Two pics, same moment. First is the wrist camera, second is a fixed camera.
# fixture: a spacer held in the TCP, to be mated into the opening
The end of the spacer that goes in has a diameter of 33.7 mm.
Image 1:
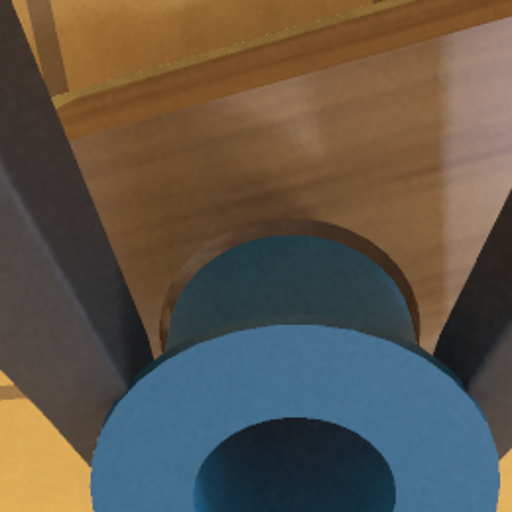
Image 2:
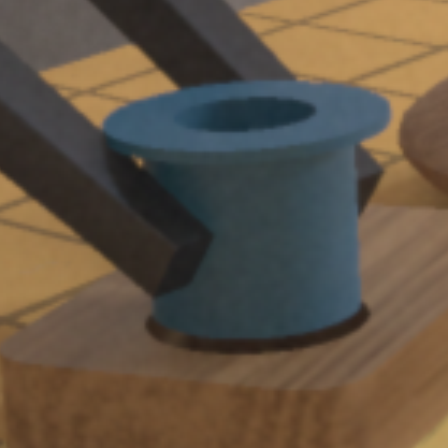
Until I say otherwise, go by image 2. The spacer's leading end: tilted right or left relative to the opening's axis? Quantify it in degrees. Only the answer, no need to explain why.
0 deg
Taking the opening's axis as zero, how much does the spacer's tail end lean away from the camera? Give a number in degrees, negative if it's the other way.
0
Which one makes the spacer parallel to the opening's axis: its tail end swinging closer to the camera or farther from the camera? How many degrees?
0 deg
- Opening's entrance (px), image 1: (289, 337)
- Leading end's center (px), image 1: (290, 344)
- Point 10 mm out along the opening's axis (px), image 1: (290, 377)
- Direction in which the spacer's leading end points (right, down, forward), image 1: [0.01, -0.55, 0.84]
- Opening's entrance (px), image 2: (256, 318)
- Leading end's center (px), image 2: (256, 305)
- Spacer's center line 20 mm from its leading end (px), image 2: (249, 186)
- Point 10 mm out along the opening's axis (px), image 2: (253, 259)
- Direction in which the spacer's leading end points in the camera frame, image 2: [0.09, 0.95, 0.30]
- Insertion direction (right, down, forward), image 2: [0.09, 0.95, 0.29]
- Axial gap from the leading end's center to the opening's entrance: 2.1 mm
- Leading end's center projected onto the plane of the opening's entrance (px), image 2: (256, 317)
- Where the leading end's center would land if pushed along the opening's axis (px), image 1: (289, 336)
